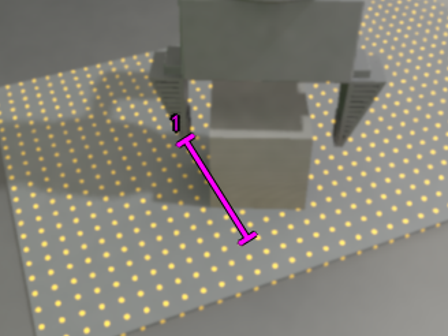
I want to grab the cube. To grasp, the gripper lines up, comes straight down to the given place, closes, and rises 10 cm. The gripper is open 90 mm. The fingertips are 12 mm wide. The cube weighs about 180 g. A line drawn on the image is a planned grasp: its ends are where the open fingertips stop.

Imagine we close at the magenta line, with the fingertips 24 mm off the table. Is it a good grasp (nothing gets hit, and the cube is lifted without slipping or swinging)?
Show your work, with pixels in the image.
Open fingertips: [185, 140] and [247, 238]
Way in: clear.
The fingers overlap it by 35 mm from their tips.
They meet a corner or a slope.
That's too steep for friction to hold.
Answer: No
